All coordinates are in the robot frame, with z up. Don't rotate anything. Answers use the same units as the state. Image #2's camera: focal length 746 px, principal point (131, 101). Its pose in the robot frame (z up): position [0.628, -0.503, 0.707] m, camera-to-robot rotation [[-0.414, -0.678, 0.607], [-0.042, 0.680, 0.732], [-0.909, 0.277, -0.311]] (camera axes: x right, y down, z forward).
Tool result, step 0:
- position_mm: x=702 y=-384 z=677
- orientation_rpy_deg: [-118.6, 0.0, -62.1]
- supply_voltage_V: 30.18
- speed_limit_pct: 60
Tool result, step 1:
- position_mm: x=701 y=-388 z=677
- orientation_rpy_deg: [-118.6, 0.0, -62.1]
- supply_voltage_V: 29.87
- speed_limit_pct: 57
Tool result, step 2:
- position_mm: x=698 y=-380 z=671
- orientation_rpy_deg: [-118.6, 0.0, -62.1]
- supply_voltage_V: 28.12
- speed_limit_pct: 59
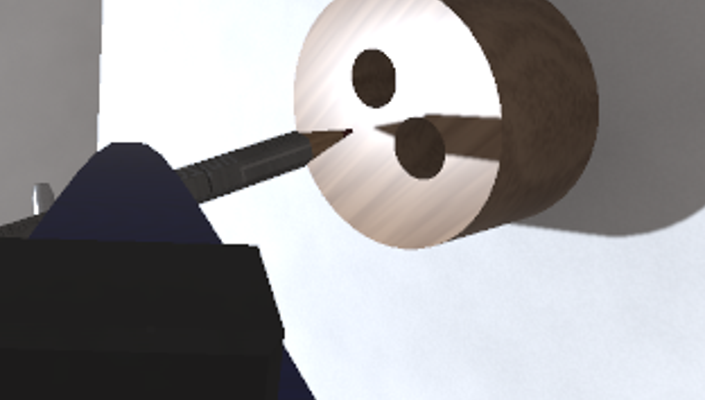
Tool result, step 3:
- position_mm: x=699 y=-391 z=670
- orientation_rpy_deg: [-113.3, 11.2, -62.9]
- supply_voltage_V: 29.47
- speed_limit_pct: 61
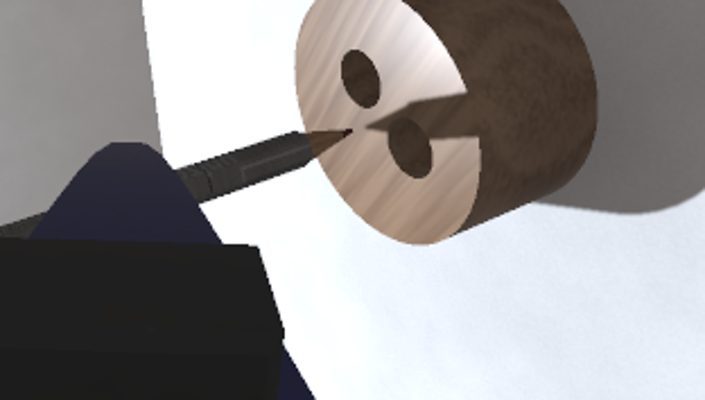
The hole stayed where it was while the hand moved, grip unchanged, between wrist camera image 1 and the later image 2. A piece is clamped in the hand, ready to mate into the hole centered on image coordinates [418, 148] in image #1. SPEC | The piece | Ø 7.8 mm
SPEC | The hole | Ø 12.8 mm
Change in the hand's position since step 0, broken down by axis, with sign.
x=-3 y=-7 z=-7
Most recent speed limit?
61%
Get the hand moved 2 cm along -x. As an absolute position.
x=679 y=-391 z=670
